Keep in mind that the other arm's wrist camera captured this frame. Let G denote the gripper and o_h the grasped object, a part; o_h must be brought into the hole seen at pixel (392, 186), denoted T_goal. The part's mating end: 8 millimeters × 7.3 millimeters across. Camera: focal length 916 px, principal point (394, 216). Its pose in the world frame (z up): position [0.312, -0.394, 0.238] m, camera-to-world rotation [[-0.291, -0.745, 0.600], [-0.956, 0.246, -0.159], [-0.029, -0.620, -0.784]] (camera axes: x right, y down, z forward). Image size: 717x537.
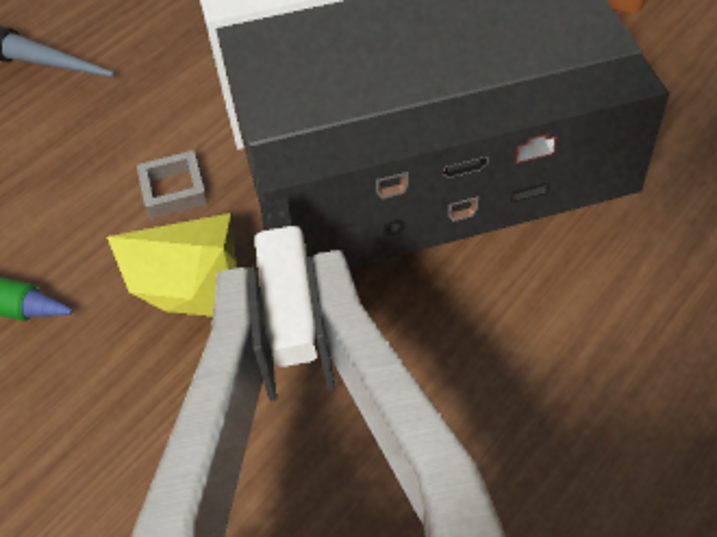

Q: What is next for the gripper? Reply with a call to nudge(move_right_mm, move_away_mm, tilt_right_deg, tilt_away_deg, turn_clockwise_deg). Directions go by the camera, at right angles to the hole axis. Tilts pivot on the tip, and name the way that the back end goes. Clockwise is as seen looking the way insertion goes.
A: nudge(35.8, 20.8, 7, 1, 1)
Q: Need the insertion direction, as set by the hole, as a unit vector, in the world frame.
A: [1.00, 0.00, 0.00]
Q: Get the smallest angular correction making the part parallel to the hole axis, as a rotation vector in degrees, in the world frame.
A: [0, 0, 7]
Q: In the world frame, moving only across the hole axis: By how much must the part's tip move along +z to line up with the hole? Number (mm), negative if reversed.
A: -16
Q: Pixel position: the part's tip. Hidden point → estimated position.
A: (275, 207)
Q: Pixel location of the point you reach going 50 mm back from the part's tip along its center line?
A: (294, 354)
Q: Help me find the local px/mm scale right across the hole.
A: 3.1
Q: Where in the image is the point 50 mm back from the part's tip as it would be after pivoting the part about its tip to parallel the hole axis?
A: (316, 349)
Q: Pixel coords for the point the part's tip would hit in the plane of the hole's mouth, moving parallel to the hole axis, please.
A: (268, 182)
